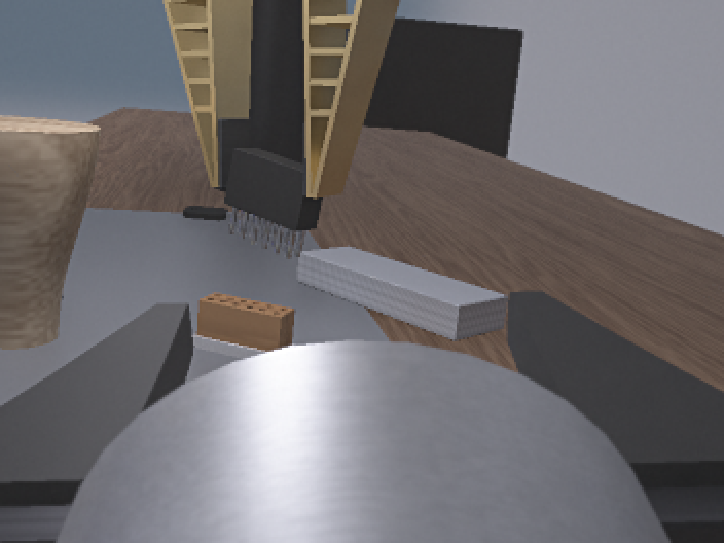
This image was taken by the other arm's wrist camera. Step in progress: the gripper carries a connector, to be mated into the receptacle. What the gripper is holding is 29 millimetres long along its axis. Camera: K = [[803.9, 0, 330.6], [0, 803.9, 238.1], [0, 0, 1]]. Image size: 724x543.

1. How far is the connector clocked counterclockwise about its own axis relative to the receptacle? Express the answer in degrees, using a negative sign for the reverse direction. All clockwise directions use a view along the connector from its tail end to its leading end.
-13
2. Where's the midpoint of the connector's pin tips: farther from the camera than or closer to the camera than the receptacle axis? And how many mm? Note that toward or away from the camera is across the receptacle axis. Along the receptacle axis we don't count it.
Unclear from this view: somewhere between 10 mm closer and 1 mm farther. A closer look or another angle would help.
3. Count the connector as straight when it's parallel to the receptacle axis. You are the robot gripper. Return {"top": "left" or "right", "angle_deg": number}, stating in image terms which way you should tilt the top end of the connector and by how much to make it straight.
{"top": "left", "angle_deg": 7}
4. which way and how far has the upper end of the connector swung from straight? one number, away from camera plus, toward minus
-3°
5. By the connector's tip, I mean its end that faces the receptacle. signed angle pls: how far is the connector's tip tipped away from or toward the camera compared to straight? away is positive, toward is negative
+3°
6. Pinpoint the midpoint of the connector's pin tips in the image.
[263, 244]
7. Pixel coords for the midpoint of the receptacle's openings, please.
[246, 303]
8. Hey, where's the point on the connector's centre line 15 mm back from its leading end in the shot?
[272, 201]
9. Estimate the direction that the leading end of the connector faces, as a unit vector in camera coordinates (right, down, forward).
[-0.21, 0.95, 0.24]
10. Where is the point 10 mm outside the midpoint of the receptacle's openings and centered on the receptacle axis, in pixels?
[248, 275]
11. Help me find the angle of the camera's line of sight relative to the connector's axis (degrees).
75
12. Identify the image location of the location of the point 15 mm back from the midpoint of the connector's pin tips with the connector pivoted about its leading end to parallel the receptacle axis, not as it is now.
[266, 200]
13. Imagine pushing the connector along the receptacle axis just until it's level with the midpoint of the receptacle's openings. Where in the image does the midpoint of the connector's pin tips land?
[259, 305]
